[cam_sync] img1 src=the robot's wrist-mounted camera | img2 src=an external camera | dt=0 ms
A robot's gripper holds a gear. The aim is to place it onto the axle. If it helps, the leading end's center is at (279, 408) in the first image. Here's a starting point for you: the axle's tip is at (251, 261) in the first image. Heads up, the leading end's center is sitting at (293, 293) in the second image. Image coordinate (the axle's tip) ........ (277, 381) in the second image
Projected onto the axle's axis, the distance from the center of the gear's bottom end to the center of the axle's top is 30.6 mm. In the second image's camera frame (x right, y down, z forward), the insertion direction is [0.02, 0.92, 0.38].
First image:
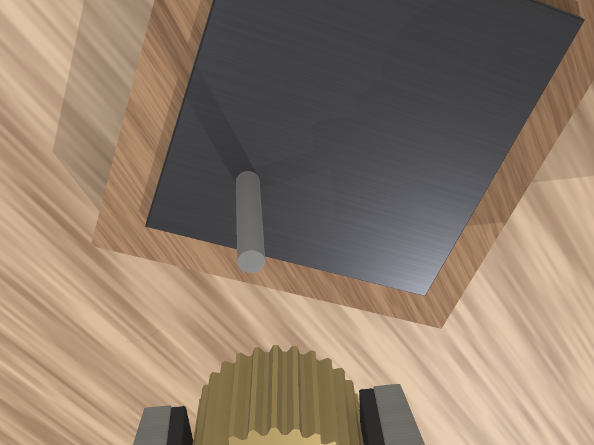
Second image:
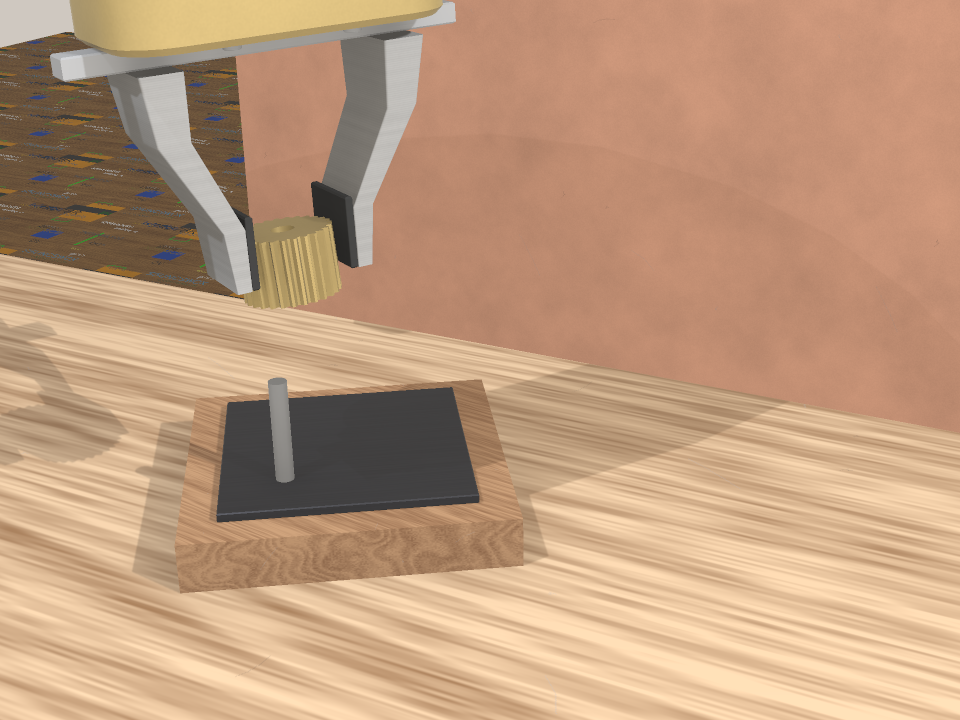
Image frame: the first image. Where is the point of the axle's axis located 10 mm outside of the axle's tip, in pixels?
(252, 292)
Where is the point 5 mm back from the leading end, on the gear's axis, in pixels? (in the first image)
(278, 429)
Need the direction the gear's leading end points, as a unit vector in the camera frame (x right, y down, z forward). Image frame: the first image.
[-0.01, -0.47, 0.88]
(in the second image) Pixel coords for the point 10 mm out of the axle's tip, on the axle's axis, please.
(274, 350)
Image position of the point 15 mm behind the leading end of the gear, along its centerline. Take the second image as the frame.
(284, 243)
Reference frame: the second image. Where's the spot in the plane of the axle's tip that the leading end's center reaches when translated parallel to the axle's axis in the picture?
(300, 390)
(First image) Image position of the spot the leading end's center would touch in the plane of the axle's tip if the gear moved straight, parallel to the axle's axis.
(270, 298)
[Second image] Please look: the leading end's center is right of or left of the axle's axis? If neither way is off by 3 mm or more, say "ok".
right
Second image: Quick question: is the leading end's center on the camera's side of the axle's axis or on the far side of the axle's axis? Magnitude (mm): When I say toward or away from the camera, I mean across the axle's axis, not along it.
camera's side, 8.3 mm
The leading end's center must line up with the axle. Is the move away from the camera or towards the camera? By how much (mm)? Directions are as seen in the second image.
away, 8.3 mm
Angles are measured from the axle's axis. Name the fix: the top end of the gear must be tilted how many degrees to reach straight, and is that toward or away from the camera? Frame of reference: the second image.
4 degrees toward the camera
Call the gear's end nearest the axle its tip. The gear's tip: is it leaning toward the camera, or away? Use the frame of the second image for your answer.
toward
